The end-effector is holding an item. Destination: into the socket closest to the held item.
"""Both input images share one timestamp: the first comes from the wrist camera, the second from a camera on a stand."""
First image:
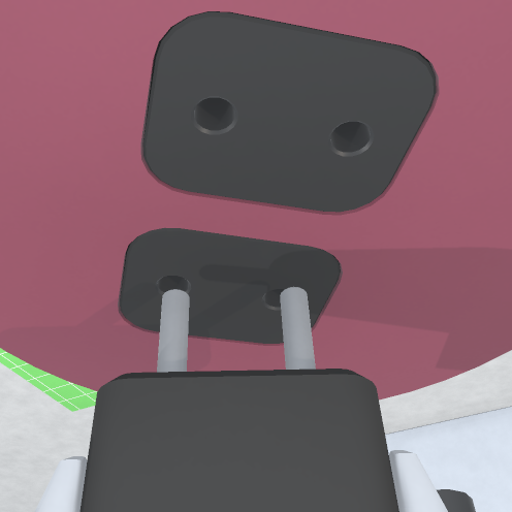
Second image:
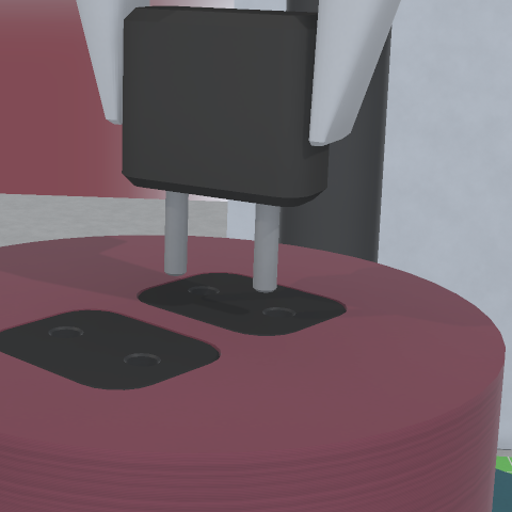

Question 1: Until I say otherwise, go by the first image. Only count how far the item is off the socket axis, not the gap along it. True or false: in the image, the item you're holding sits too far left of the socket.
False

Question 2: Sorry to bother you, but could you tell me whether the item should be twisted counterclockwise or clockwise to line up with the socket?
Clockwise

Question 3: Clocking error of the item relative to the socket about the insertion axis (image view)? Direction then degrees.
CCW 13 deg

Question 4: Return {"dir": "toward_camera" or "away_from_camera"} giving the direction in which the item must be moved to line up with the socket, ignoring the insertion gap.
{"dir": "away_from_camera"}

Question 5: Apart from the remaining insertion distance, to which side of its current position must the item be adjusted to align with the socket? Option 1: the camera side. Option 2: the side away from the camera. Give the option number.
2

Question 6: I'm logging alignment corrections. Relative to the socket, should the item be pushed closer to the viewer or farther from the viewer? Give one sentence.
It should be pushed farther from the viewer.
